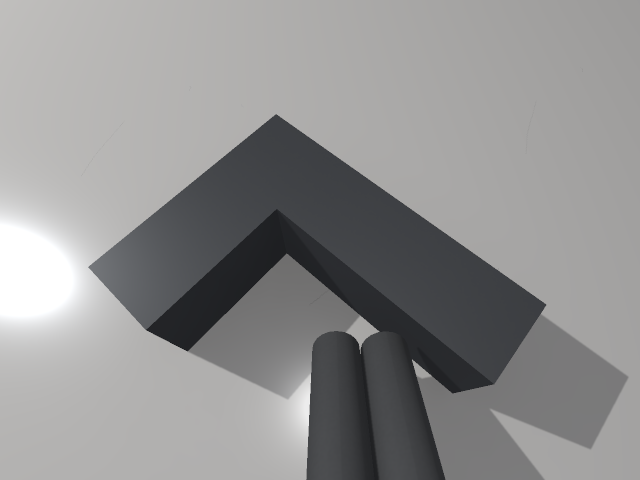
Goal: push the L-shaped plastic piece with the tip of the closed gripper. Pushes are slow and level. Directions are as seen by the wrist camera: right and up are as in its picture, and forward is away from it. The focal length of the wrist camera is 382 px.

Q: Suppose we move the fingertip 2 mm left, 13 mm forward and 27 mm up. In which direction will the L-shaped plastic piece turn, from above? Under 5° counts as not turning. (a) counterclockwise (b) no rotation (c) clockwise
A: a
